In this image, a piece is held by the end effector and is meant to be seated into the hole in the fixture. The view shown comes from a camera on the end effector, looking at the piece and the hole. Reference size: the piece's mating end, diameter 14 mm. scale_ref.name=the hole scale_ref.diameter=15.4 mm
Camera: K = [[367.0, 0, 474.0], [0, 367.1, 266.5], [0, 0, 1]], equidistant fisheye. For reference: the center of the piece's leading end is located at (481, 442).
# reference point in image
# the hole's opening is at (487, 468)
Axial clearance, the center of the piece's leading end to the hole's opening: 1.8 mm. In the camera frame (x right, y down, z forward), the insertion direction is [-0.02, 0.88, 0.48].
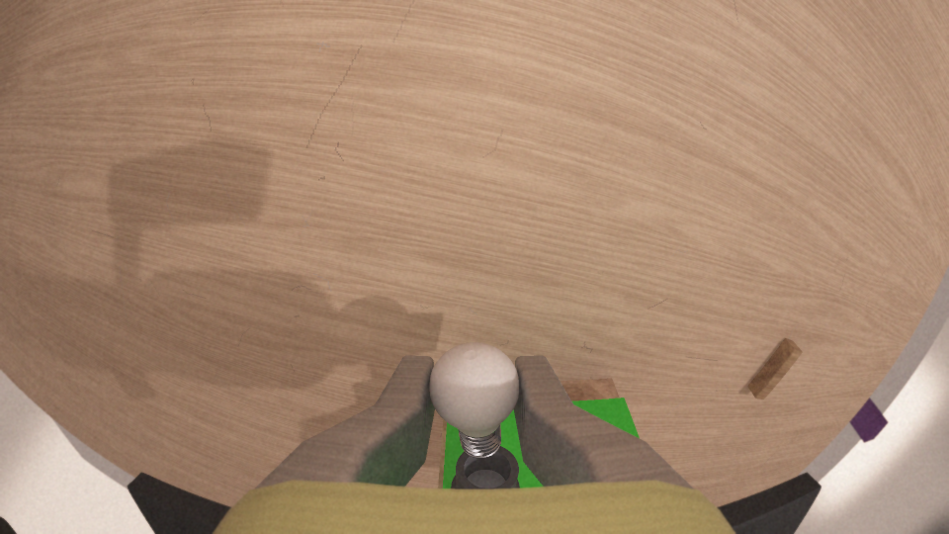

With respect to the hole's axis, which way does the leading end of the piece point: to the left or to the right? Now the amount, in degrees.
5° right
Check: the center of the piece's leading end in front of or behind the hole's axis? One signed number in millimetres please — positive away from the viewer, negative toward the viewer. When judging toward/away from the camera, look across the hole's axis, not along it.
9
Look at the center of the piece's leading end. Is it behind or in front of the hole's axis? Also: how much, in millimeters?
9 mm behind
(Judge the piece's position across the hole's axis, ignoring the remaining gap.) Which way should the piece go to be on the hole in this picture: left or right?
right
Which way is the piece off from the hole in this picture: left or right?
left
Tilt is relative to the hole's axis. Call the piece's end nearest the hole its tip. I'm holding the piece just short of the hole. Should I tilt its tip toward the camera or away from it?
Toward the camera.
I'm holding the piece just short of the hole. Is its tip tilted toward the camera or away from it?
Away from the camera.
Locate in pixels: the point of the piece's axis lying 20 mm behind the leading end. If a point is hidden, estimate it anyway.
(476, 407)
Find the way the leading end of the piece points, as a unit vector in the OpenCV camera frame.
[0.08, 0.86, 0.50]
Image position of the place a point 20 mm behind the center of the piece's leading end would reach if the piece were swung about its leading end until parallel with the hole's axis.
(483, 406)
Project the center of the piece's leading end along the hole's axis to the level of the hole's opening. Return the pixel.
(481, 445)
